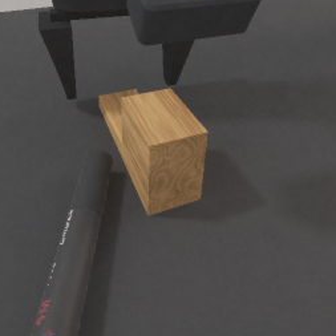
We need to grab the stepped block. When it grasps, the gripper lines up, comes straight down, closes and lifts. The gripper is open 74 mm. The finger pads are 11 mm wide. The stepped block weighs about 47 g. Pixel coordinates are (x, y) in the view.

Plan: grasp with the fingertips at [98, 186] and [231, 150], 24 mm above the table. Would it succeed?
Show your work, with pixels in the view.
Way in: clear.
The fingers overlap it by 21 mm from their tips.
Width at the pads: 30 mm
Once gripped, the pads press on it head-on.
Weight: about 47 g
Center of mass: [152, 139], 31 mm horizontally from the middle of where it's gripped
The pads can hold that.
Answer: Yes.
